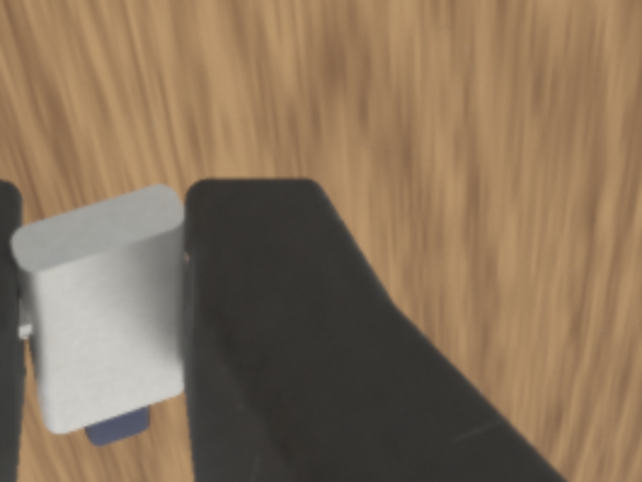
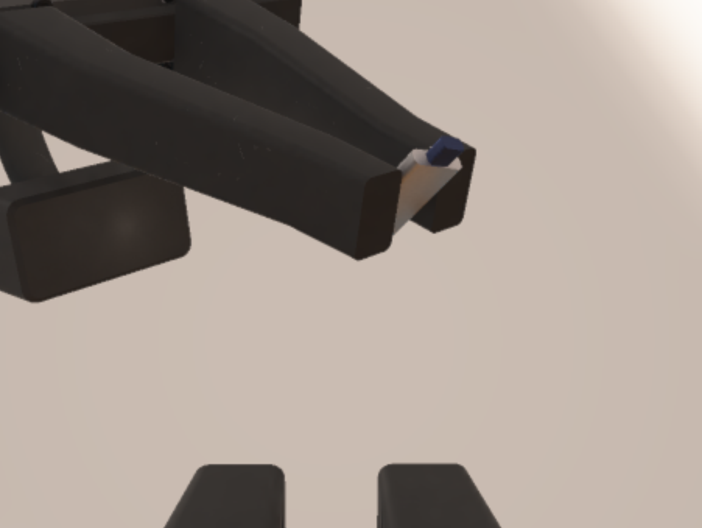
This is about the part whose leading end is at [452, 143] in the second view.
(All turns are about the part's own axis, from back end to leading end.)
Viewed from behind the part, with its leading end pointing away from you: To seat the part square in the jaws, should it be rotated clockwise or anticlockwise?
Clockwise

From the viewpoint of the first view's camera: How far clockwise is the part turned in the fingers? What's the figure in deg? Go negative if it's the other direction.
-19
